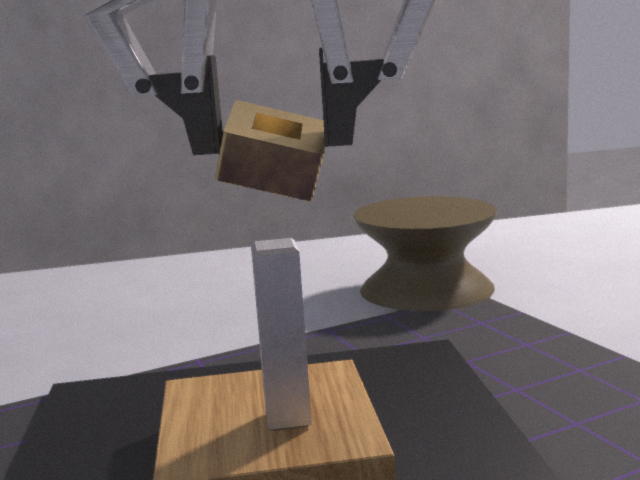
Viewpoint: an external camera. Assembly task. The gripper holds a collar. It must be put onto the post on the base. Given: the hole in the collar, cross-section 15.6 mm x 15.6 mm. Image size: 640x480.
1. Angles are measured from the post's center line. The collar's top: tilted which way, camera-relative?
Toward the camera.

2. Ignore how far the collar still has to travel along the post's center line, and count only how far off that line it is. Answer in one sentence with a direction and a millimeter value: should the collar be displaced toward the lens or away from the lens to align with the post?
It should be displaced 4.3 mm toward the lens.

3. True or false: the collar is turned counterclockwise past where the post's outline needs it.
False

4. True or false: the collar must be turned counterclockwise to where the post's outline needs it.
True

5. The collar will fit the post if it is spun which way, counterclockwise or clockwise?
counterclockwise

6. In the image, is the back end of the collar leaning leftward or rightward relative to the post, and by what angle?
Rightward, 16°

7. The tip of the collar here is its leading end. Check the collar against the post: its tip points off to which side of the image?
Left

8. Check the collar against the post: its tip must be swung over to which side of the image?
Right
